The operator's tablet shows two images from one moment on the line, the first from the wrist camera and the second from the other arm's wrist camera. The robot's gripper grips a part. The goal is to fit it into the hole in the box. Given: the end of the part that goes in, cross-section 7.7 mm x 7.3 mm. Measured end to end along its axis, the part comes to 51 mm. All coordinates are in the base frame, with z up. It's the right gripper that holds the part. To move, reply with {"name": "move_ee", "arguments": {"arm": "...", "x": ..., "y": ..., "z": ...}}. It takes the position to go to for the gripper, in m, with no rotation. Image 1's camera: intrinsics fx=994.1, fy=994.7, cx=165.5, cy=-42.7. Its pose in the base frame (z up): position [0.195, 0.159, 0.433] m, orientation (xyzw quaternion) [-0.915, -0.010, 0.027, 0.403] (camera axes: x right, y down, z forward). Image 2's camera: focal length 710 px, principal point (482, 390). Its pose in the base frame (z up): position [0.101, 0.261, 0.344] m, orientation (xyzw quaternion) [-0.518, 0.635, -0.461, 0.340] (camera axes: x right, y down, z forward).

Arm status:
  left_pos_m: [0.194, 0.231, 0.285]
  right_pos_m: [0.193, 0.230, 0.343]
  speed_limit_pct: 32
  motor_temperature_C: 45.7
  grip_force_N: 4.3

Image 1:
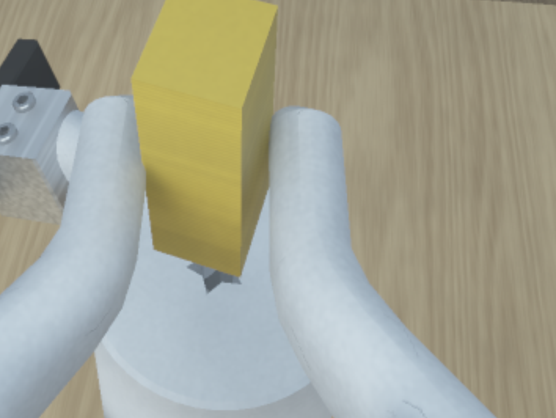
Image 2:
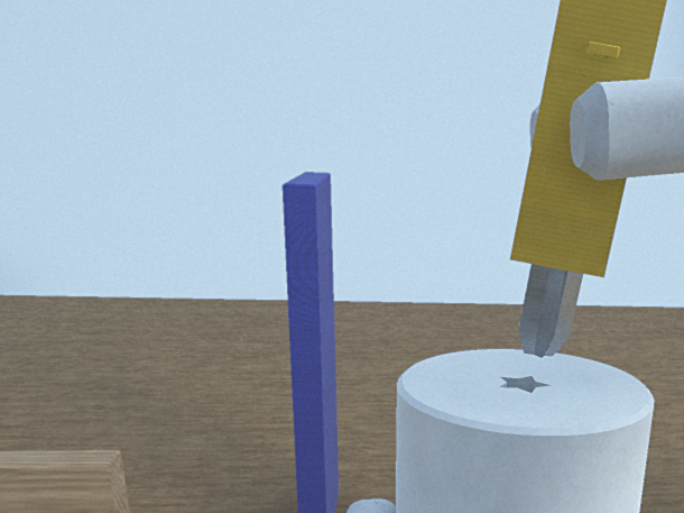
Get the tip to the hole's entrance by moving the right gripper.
{"name": "move_ee", "arguments": {"arm": "right", "x": 0.193, "y": 0.232, "z": 0.338}}
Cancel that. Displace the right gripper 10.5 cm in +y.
{"name": "move_ee", "arguments": {"arm": "right", "x": 0.193, "y": 0.335, "z": 0.343}}
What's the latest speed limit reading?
32%
